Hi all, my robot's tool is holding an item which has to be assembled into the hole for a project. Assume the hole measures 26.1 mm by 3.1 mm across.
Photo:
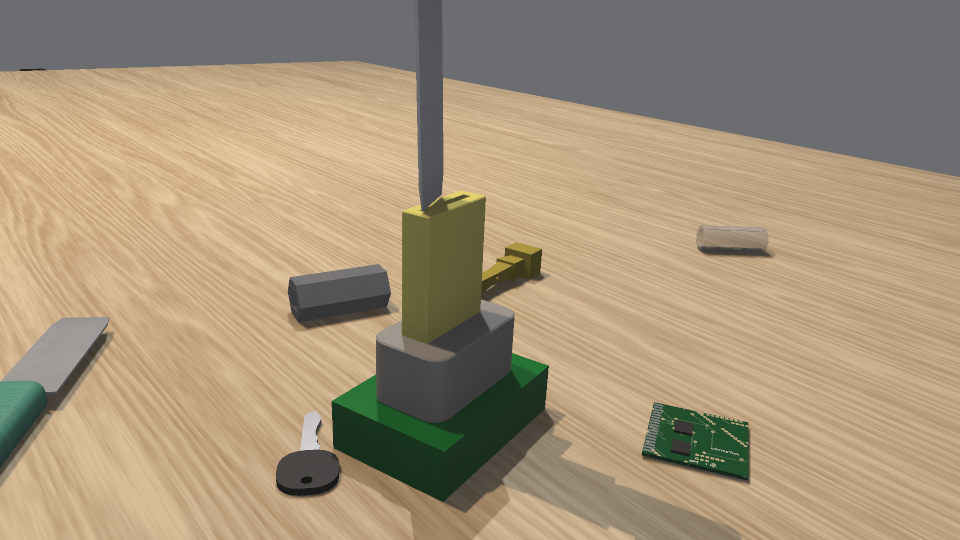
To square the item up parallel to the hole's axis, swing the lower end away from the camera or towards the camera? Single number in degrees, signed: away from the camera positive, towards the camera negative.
0

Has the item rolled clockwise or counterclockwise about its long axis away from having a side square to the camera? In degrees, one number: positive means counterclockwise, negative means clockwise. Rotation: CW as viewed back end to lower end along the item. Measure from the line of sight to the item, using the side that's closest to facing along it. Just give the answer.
-18

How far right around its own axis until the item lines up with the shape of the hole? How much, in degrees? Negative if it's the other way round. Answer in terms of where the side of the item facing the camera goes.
-19

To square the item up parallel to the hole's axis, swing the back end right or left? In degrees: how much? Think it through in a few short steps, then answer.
Lower end at (432, 202)
50 mm back along its center line: (429, 49)
If it were straight, that would be at (435, 49)
The difference has a component of 5.4 px left
At about 3.19 px/mm, that's 5.4 / 3.19 = 1.7 mm
Its back end leans asin(1.7 / 50) = 2° that way, so its lower end points right
So: 2° right

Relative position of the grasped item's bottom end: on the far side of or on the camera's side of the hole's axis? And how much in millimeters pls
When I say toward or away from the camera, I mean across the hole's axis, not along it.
2.8 mm to the camera's side

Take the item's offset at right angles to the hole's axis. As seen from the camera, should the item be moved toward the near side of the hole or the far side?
far
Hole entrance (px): (445, 202)
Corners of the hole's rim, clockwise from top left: (418, 210), (463, 194), (470, 196), (426, 212)
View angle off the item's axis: 73°
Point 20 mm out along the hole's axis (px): (447, 145)
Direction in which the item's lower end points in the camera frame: [-0.01, 0.92, 0.38]

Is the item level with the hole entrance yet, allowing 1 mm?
Yes
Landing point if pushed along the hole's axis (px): (432, 204)
